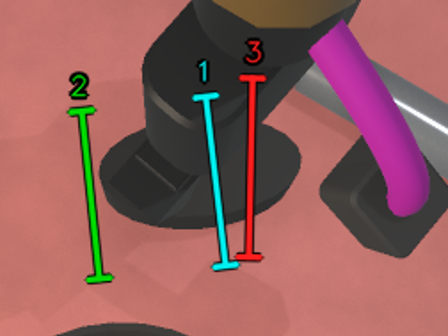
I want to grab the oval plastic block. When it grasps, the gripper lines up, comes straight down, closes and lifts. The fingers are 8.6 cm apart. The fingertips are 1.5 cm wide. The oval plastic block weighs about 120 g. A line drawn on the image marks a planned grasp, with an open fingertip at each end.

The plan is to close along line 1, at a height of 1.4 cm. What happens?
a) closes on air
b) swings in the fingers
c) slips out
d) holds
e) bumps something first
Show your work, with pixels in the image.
Open fingertips: (205, 96) and (225, 265)
Way in: clear.
The fingers overlap it by 2.2 cm from their tips.
Width at the pads: 4.7 cm
Once gripped, the pads press on it head-on.
Weight: about 120 g
Center of mass: (198, 174), 0.8 cm horizontally from the middle of where it's gripped
The pads can hold that.
Answer: d
